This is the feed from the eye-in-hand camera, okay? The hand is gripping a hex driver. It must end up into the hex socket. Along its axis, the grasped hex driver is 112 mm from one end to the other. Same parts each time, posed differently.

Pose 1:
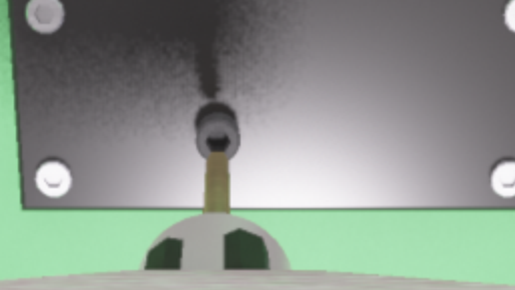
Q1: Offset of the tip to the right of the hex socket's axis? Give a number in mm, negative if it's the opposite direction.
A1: 0.0
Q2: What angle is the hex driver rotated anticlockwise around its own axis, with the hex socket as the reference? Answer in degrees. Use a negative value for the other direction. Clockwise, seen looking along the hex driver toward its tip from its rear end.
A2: 0
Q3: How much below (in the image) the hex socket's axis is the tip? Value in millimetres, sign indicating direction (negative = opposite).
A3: 0.0
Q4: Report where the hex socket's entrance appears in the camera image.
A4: (217, 142)

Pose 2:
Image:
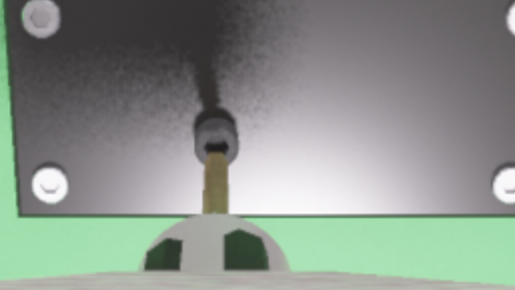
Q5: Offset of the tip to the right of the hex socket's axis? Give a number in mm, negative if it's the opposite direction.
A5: 0.0
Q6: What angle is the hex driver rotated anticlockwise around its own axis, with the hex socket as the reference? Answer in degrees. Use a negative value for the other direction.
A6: 0
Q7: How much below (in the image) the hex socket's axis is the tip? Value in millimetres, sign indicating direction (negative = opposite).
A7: 0.0
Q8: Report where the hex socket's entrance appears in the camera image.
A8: (216, 147)

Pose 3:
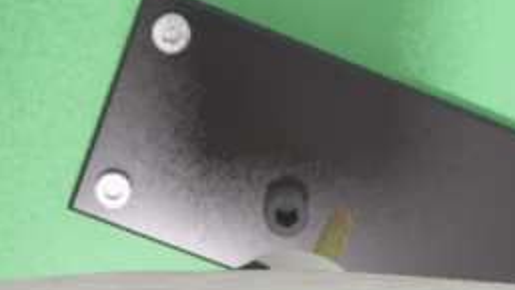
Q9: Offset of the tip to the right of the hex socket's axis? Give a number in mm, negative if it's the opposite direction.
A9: 6.8
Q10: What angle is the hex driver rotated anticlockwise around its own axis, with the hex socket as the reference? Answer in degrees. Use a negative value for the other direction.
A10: 8
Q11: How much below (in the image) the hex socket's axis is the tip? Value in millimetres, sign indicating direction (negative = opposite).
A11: -1.6
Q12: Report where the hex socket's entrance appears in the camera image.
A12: (286, 215)

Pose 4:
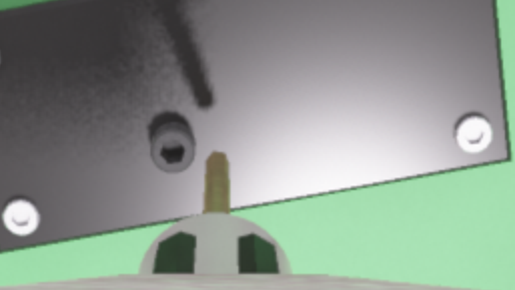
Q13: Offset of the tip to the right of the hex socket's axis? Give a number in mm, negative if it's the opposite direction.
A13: 6.4
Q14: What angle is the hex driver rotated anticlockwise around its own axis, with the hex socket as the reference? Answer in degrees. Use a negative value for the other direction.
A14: -20
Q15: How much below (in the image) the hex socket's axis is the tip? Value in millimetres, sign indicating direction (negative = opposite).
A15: -1.1
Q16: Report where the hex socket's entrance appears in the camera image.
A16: (172, 152)

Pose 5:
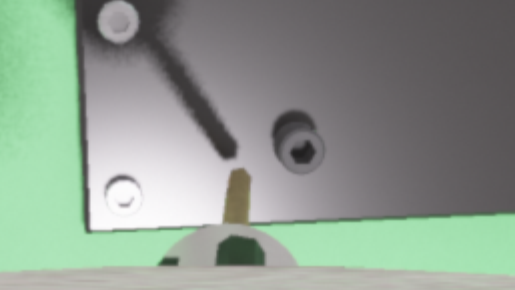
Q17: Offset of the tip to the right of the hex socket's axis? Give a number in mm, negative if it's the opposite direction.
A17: -9.0
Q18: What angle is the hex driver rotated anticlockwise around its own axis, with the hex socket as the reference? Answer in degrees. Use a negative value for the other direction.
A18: 12
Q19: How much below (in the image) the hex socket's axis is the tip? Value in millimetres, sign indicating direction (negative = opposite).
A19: 2.9
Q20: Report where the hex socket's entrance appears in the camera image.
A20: (303, 152)
